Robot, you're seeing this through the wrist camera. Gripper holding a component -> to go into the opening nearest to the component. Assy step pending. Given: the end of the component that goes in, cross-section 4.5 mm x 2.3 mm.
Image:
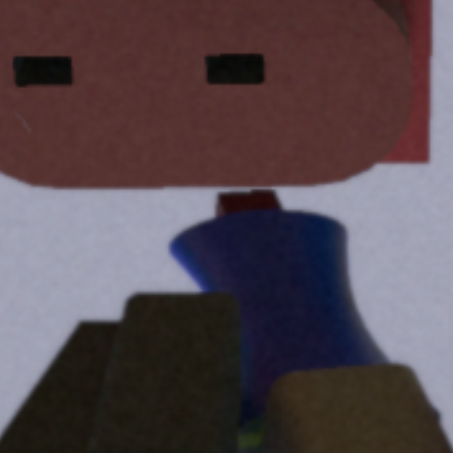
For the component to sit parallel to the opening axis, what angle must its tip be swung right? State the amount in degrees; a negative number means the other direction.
15
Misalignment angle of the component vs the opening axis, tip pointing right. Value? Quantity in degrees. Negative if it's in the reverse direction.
-15
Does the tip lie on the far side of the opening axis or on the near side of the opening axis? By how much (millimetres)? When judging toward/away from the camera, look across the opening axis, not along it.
Near side, 0.5 mm
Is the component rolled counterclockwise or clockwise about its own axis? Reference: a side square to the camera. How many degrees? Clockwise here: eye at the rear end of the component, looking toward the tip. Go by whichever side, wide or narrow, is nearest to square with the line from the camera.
Clockwise, 24°
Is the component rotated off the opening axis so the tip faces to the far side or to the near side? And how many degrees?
Far side, 2°
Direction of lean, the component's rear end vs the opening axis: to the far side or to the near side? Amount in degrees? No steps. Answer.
Near side, 2°
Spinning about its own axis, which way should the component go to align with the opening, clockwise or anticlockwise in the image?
It should go anticlockwise.
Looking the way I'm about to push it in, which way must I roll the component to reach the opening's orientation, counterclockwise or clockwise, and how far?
Counterclockwise, 6°.
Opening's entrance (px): [235, 69]
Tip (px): [244, 203]
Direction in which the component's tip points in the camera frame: [-0.28, -0.36, 0.89]
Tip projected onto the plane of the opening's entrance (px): [254, 65]
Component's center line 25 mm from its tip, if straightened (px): [227, 430]
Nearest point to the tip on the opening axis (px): [221, 207]
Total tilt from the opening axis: 15°
